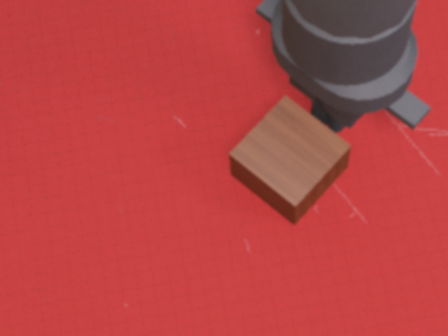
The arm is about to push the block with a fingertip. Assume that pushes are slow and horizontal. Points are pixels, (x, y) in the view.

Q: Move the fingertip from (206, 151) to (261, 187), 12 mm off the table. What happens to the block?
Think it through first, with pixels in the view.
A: In the view, it goes mostly right.
The center of mass is at (289, 160).
The push's line passes below the center of mass.
Pushing right, below the center of mass, turns it counterclockwise.
Answer: It slides, and turns counterclockwise by about 35° (seen from above).
